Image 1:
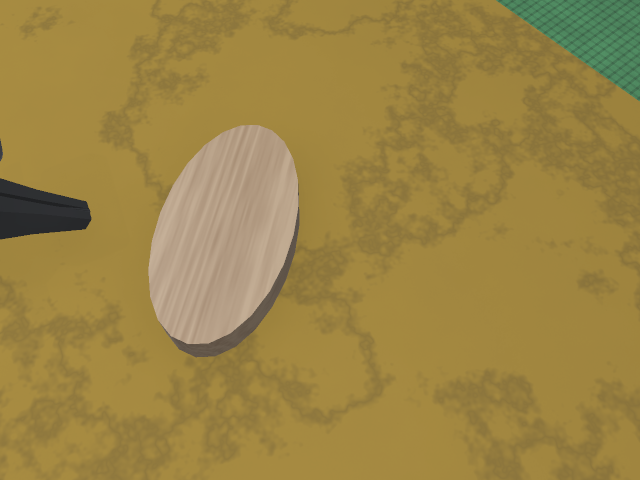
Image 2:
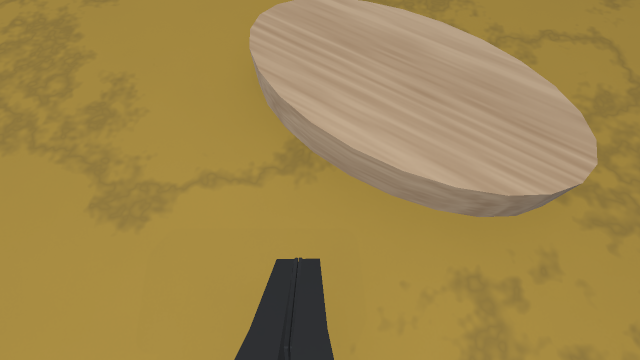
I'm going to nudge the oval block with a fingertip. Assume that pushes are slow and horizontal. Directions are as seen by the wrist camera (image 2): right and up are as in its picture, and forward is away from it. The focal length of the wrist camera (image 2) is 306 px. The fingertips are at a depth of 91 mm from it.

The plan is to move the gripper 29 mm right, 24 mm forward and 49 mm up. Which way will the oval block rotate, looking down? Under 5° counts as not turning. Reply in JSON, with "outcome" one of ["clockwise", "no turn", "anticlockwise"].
{"outcome": "no turn"}

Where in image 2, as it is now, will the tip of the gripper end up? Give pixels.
(381, 118)

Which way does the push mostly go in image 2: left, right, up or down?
up

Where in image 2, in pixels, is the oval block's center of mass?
(397, 96)

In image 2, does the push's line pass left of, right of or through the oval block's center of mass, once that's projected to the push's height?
Through it
